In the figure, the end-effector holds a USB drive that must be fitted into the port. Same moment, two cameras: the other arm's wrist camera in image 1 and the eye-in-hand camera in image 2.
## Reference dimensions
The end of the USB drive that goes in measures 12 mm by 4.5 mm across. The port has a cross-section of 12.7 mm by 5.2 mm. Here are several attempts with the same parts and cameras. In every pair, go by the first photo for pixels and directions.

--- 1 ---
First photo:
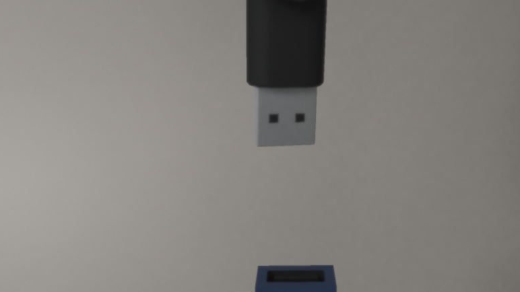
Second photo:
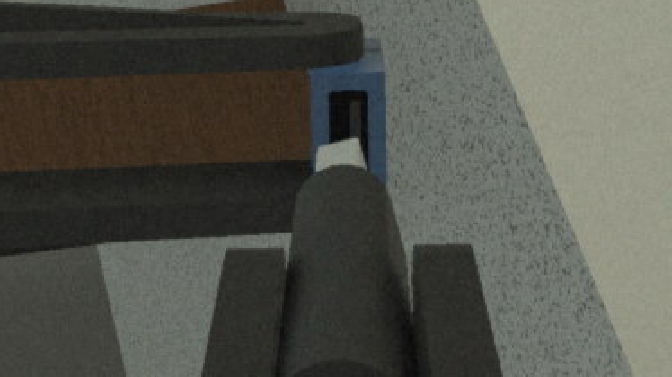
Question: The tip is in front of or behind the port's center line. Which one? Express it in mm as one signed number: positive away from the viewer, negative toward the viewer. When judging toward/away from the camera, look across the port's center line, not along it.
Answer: 0
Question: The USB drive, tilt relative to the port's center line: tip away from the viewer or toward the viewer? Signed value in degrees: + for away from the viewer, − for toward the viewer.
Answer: 1
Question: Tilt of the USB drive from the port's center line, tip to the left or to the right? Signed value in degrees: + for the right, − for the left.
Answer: -2
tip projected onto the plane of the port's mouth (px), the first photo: (285, 275)

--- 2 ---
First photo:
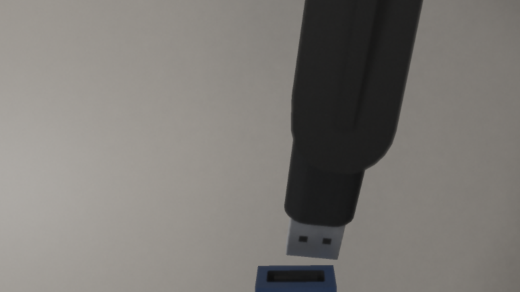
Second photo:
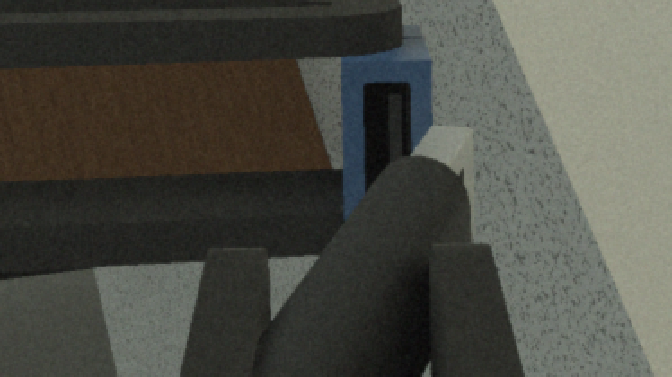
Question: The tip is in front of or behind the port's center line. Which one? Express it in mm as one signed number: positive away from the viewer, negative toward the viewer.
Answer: 7
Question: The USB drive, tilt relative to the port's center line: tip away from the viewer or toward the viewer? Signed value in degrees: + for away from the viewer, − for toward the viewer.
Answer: 19
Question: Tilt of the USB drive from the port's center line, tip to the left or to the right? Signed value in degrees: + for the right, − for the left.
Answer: -7
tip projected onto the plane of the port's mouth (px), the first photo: (311, 261)

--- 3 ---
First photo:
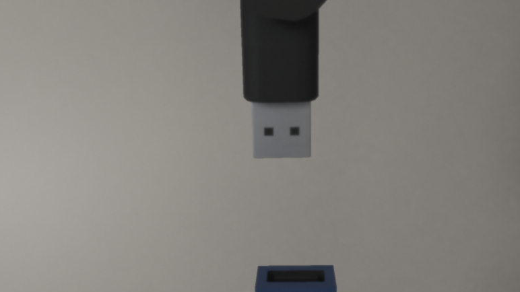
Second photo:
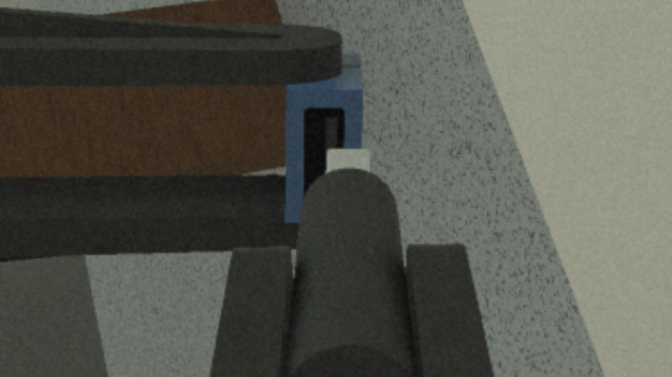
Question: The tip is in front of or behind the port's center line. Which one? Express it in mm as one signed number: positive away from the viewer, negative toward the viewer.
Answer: 3
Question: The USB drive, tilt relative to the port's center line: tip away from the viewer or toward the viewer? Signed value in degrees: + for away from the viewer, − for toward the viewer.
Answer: 0
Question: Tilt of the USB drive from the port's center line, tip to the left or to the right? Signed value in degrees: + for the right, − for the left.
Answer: 0
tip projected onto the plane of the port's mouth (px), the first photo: (283, 269)
